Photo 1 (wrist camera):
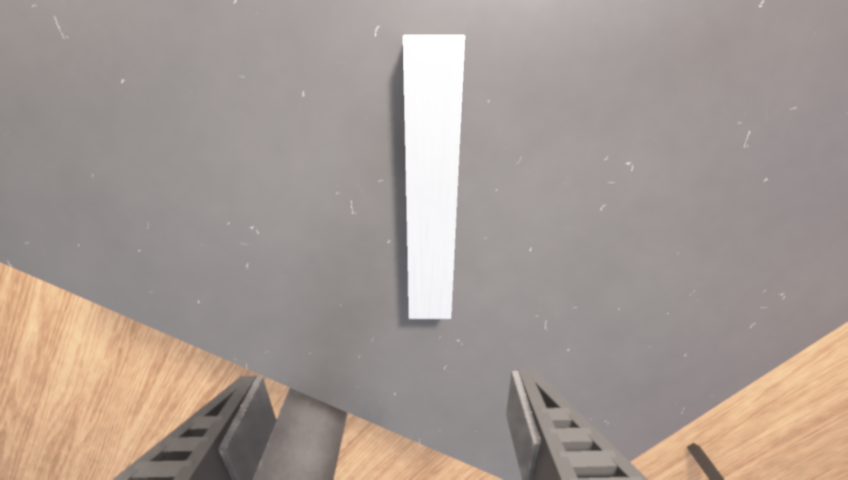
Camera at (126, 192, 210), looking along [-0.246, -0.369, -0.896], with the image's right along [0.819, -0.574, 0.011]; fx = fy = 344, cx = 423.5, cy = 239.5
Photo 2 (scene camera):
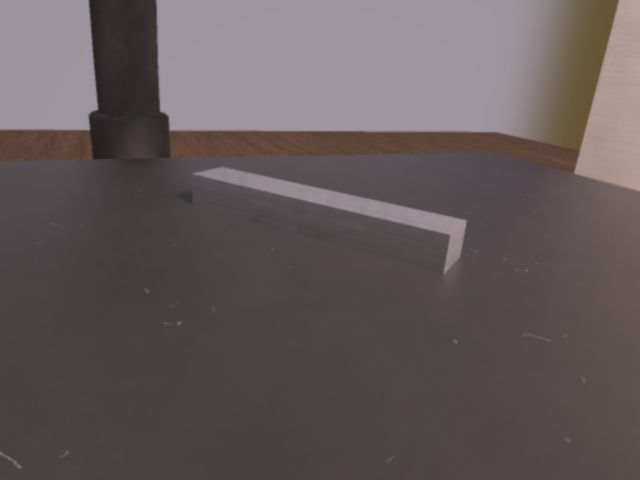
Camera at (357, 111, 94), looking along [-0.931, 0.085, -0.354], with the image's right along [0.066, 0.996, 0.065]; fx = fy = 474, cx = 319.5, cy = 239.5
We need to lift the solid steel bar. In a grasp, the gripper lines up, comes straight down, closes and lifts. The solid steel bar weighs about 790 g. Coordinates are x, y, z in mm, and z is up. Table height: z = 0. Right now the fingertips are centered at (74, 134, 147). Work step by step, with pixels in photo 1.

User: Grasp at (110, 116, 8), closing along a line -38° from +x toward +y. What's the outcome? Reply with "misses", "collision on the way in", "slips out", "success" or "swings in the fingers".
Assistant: Open fingertips: (419, 197) and (520, 201)
Their height above the table: 8 mm
Way in: a finger hits the solid steel bar at (416, 217).
Answer: collision on the way in
